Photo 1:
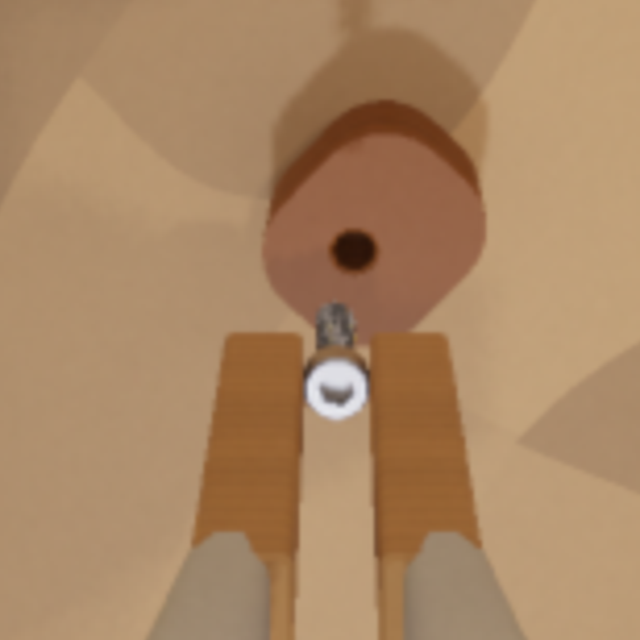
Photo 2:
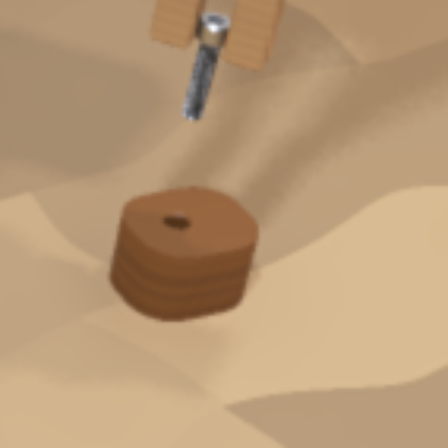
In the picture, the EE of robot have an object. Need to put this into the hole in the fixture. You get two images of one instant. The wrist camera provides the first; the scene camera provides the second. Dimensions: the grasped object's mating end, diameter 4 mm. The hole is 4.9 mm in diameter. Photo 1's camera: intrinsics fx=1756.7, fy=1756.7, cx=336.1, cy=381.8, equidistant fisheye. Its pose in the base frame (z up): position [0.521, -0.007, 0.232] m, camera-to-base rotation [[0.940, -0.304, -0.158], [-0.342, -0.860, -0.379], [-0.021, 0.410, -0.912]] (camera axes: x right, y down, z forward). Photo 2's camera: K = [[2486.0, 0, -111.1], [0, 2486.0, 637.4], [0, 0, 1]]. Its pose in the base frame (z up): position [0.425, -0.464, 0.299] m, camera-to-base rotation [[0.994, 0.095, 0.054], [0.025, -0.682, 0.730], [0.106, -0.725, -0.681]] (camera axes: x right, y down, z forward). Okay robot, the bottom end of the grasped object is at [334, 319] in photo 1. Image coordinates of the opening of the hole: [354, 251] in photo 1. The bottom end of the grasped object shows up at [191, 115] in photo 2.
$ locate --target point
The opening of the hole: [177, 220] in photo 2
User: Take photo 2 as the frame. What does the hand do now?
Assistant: Tilt the object's tail end 2 degrees left, pivoting on its tip. Move the object 2 mm right and 1 mm closer to the camera. Then slide it straight in.

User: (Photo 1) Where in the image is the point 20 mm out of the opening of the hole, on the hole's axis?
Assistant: [351, 317]

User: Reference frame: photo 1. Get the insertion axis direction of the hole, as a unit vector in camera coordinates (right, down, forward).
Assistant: [0.02, -0.41, 0.91]

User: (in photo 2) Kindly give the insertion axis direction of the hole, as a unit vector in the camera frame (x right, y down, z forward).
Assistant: [-0.11, 0.72, 0.68]

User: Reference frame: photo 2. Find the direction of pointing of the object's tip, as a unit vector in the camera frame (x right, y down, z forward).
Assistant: [-0.15, 0.74, 0.66]

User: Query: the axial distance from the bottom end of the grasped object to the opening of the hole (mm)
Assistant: 22 mm

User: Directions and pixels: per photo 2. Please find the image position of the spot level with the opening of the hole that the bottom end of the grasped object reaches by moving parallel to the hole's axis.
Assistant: [169, 216]

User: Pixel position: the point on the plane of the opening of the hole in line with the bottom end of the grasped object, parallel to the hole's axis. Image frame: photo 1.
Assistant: [339, 246]
